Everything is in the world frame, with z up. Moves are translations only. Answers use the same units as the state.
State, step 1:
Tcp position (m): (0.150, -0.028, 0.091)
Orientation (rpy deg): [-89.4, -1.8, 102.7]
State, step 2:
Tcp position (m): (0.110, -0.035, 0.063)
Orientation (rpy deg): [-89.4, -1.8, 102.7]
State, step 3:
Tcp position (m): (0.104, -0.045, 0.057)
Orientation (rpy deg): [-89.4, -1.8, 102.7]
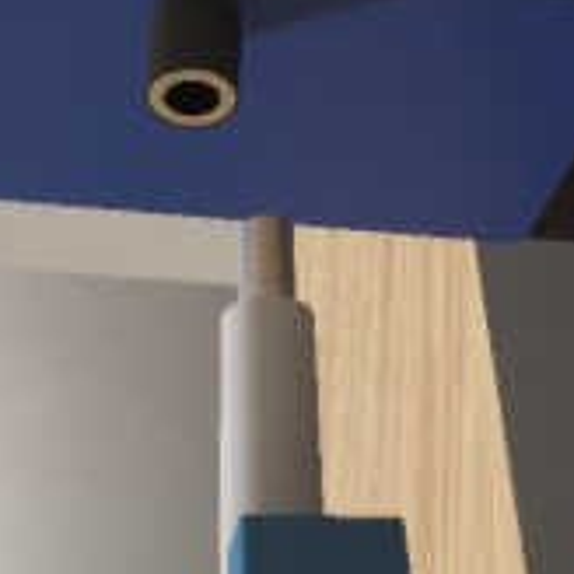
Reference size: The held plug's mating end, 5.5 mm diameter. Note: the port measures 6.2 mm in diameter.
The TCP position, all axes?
(0.104, -0.045, 0.057)
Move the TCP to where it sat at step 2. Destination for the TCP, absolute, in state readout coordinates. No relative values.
(0.110, -0.035, 0.063)
